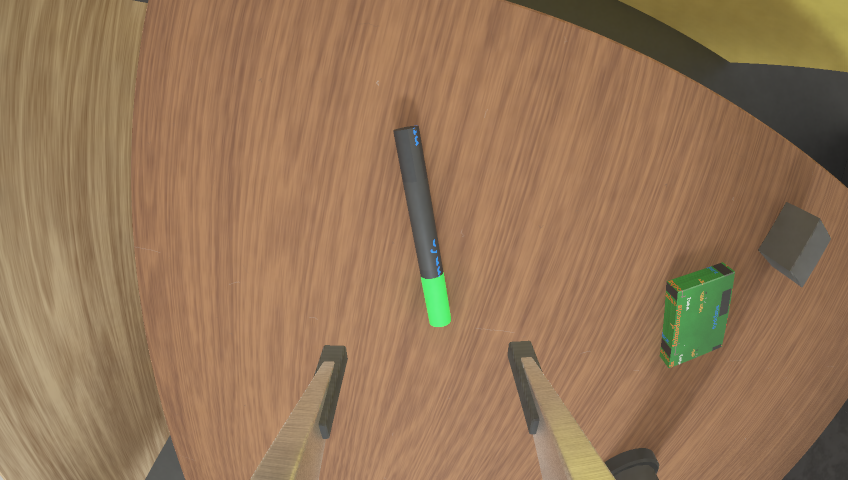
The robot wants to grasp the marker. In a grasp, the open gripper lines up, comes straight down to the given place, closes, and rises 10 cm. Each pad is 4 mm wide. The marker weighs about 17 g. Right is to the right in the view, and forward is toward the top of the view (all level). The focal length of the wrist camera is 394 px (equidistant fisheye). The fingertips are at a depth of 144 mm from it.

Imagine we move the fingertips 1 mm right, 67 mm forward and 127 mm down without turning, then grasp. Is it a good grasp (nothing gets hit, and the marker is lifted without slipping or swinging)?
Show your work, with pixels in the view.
Open fingertips: (376, 130) and (475, 128)
Their height above the table: 6 mm
Way in: clear.
The fingers overlap it by 10 mm from their tips.
Width at the pads: 15 mm
Once gripped, the pads press on it head-on.
Weight: about 17 g
Center of mass: (424, 233), 70 mm horizontally from the middle of where it's gripped
The pads can hold that.
Answer: Yes
